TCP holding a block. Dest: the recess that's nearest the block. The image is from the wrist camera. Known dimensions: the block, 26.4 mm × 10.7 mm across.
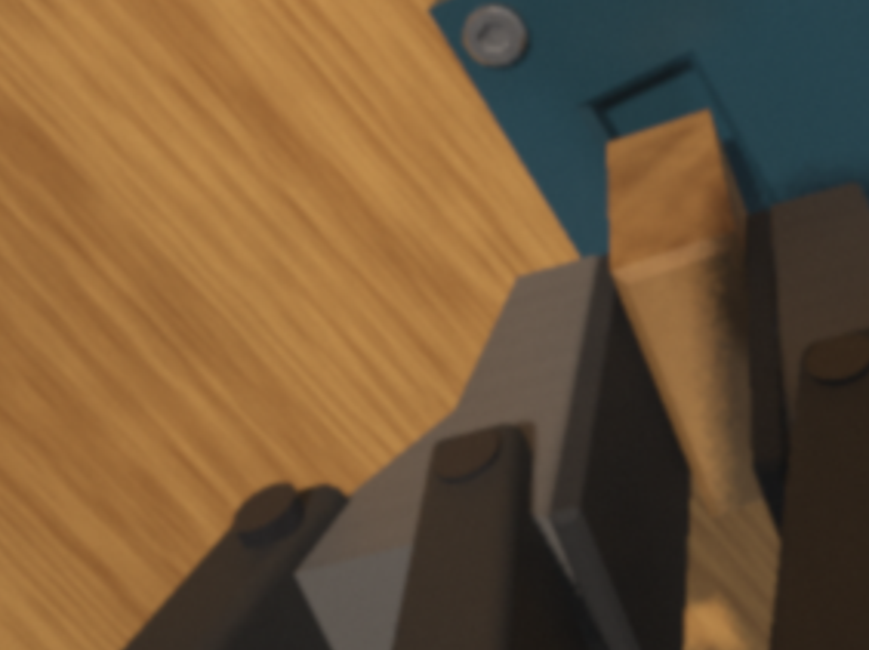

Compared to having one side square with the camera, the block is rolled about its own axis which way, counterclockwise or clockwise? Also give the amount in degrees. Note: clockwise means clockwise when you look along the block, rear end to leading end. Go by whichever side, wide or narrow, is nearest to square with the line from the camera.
Counterclockwise, 10 degrees

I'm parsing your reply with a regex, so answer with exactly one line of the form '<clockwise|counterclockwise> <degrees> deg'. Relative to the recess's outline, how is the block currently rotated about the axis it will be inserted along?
clockwise 10 deg

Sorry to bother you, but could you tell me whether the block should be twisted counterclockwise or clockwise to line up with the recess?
Counterclockwise

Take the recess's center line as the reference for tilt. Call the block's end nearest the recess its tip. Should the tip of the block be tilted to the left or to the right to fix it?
The tip should be tilted to the right.

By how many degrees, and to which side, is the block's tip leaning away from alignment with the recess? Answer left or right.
6 degrees, left
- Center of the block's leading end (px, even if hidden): [698, 231]
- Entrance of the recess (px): [699, 191]
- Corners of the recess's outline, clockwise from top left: [589, 111], [688, 62], [806, 269], [709, 312]
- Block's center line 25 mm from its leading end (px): [723, 385]

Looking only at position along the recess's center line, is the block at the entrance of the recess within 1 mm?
No
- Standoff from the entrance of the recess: 8.2 mm
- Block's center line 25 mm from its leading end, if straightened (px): [691, 381]
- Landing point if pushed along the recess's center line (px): [700, 193]
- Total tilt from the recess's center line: 6 degrees
